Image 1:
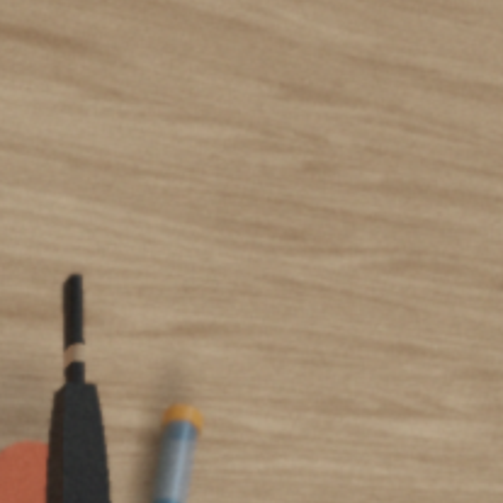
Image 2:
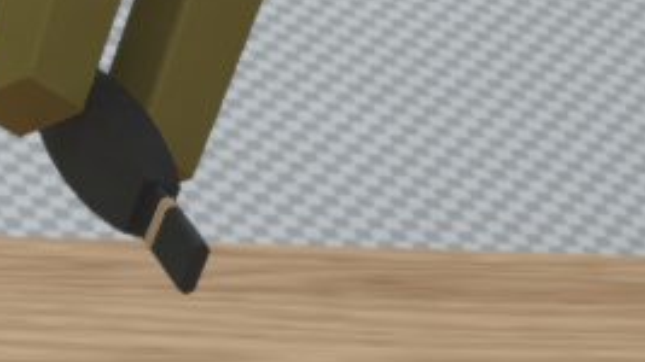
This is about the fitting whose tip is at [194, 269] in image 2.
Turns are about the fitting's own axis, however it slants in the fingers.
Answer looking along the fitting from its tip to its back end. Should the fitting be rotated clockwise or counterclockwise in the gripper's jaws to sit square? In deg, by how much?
clockwise, 15°
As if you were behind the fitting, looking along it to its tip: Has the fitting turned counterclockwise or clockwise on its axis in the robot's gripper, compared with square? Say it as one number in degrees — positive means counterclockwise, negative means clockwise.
-15
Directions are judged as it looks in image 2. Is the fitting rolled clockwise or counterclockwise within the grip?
counterclockwise
